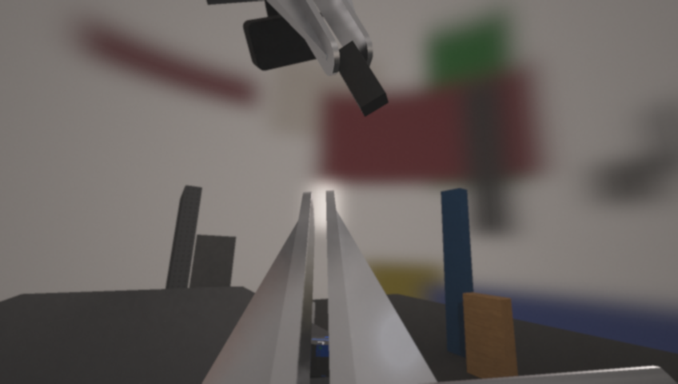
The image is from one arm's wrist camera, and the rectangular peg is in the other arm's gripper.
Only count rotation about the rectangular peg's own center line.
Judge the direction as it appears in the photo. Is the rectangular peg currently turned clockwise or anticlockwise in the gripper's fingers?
Anticlockwise
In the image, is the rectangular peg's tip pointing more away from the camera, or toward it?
Toward
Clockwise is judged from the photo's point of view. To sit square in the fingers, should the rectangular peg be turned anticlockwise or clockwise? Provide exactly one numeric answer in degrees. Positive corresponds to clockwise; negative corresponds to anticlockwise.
31
